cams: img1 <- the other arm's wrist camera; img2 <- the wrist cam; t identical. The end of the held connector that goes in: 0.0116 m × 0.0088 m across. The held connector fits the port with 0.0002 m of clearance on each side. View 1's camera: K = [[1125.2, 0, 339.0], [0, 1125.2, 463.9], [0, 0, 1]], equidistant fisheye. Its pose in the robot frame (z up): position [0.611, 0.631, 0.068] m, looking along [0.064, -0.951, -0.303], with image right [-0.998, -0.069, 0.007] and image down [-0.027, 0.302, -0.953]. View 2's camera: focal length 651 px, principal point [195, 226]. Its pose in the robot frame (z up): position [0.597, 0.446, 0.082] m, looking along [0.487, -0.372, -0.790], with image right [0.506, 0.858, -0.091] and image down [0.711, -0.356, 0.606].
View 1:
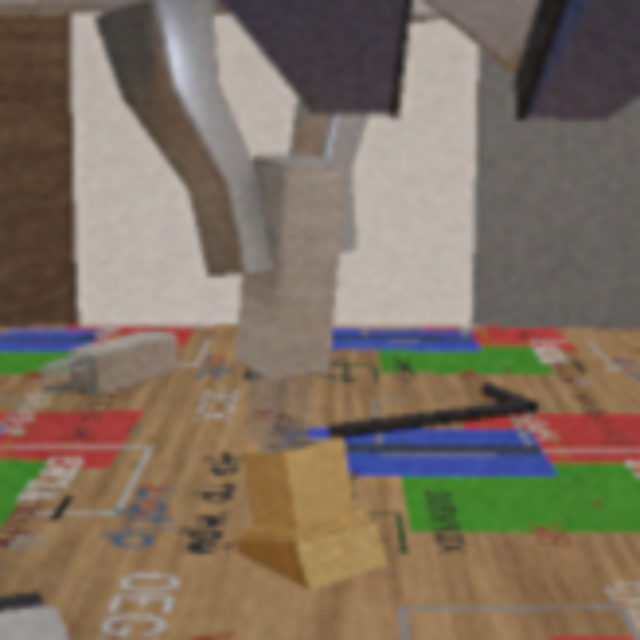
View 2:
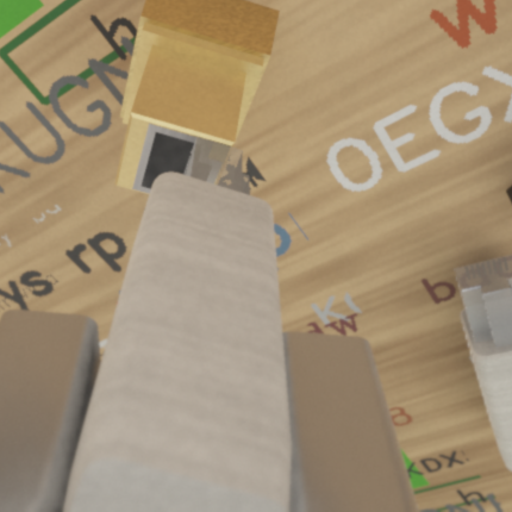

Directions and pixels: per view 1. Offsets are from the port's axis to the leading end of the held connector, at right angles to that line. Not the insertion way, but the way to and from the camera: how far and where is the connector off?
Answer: 5.0 mm too close to the camera

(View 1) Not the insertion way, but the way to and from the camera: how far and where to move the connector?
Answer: 5.0 mm farther from the camera

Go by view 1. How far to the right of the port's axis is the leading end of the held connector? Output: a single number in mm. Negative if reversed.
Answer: -2.9

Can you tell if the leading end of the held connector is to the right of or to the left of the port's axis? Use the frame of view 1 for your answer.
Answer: left

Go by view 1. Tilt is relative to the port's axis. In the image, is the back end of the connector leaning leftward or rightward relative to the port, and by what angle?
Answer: Rightward, 12°

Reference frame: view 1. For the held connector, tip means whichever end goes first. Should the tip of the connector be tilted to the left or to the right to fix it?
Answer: The tip should be tilted to the right.

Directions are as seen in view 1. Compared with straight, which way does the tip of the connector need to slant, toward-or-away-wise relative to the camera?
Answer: Toward the camera

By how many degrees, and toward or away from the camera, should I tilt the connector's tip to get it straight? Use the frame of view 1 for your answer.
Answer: 17 degrees, toward the camera.

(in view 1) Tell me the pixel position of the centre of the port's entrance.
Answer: [291, 444]

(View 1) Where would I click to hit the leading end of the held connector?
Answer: [276, 436]

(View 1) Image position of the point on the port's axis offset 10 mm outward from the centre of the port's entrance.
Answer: [284, 396]

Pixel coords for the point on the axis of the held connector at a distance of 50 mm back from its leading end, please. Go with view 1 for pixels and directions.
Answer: [296, 190]

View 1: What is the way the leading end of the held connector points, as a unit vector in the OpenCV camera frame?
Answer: [-0.09, 0.92, 0.39]

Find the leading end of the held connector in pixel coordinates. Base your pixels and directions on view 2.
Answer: [206, 178]

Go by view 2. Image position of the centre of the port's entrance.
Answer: [170, 166]

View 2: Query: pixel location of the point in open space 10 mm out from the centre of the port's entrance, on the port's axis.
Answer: [158, 218]

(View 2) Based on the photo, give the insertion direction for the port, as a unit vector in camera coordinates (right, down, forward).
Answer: [0.15, -0.77, 0.62]

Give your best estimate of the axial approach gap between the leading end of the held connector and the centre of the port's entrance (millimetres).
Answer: 2.5 mm

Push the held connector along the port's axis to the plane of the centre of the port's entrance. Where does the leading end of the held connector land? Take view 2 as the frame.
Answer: [209, 165]

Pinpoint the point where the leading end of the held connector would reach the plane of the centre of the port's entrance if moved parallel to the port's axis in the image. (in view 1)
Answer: [278, 449]

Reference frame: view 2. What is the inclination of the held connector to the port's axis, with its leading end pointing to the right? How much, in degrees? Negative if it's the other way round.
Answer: -1
